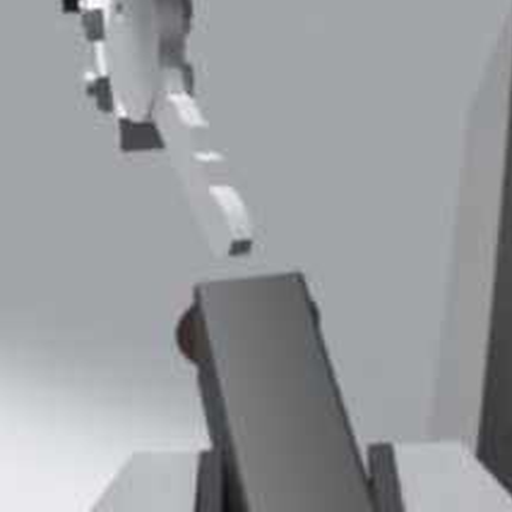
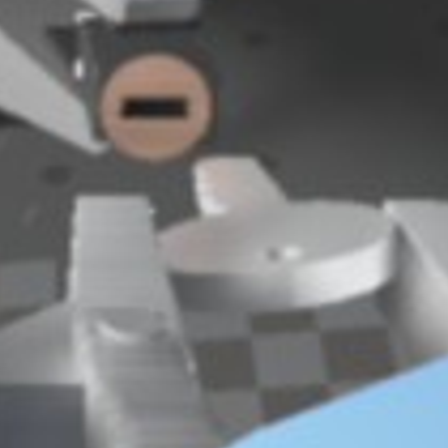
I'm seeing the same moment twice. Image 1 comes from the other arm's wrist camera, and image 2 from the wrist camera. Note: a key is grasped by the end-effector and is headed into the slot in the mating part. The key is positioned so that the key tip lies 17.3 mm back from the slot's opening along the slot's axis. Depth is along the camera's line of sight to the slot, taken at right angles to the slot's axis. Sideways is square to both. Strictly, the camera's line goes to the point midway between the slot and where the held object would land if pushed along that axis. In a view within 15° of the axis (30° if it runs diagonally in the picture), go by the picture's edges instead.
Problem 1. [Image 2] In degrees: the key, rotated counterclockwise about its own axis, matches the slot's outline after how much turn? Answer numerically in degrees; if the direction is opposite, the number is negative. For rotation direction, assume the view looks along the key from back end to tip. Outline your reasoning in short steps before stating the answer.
Across its tip, its midline runs from (204, 170) to (225, 166)
Matched to the slot, that would run from (204, 168) to (225, 168)
So it's rolled about 11° counterclockwise
Final answer: -11
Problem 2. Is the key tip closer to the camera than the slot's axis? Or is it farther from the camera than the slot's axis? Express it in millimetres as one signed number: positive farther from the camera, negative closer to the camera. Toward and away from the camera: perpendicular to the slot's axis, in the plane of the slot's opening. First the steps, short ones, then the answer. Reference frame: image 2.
Image 2: tip at (214, 168), slot at (155, 107)
Image 1: tip at (240, 247), slot at (248, 329)
Let g be the gap along the axis, d the offset away from image 2's camera, and s the offset to the right in image 2
s ≈ 4.1 mm
In image 2 it looks 9.6 mm out along the axis: 0.33 g + 0.94 d - 0.03 s = 9.6
In image 1 it looks 9.6 mm out along the axis: 0.77 g - 0.35 d - 0.54 s = 9.6
Solving: g = 17.3 mm, d = 4.3 mm
Final answer: 4.3
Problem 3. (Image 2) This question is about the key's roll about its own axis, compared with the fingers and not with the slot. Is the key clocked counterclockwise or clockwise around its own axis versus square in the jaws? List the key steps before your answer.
Across its tip, its midline runs from (204, 170) to (225, 166)
Square in the fingers, that would run from (204, 168) to (225, 168)
So it's rolled about 11° counterclockwise
Final answer: Counterclockwise
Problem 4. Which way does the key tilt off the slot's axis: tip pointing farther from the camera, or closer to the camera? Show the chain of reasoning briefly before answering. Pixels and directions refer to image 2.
If it were straight, the key would be seen about 22° from end-on
It's seen about 13° from end-on
Its back end leans 22 - 13 = 9° closer to the camera, so its tip points farther from the camera
Final answer: Farther
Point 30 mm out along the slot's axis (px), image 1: (203, 143)
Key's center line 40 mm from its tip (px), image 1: (145, 41)
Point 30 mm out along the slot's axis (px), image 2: (185, 188)
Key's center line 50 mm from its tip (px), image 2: (287, 280)
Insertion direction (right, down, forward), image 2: [0.01, -0.24, 0.97]
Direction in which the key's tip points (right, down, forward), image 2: [0.05, -0.08, 1.00]
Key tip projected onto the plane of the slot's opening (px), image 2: (194, 124)
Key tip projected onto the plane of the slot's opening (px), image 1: (269, 359)
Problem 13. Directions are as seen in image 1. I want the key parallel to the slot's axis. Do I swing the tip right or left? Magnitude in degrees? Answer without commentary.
Left, 9°
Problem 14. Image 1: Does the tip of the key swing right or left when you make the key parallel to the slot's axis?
Left
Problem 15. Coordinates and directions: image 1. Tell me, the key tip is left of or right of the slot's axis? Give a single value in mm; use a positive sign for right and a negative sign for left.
1.3
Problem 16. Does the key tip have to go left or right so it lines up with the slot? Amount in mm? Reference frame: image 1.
Left, 1.3 mm
